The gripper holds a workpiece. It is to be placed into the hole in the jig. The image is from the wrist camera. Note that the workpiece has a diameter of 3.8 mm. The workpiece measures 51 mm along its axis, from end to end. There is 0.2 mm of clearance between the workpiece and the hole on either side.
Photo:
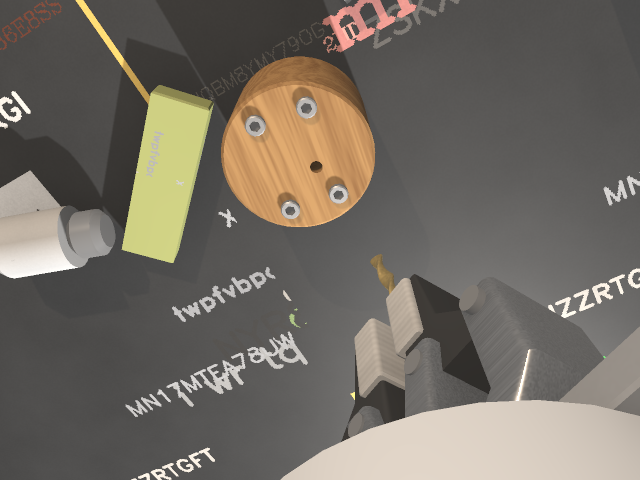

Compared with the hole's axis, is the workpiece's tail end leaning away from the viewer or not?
yes

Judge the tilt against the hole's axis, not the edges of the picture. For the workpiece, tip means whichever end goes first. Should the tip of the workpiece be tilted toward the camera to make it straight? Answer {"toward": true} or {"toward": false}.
{"toward": false}

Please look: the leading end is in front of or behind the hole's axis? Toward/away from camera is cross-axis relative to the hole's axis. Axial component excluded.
behind

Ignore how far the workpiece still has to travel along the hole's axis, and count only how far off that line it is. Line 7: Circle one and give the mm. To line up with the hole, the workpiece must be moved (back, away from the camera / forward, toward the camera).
Forward, toward the camera, 9 mm
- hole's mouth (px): x=316, y=167
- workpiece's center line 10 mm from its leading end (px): x=387, y=279
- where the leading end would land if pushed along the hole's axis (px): x=363, y=187
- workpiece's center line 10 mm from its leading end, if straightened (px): x=379, y=278
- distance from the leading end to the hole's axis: 17 mm
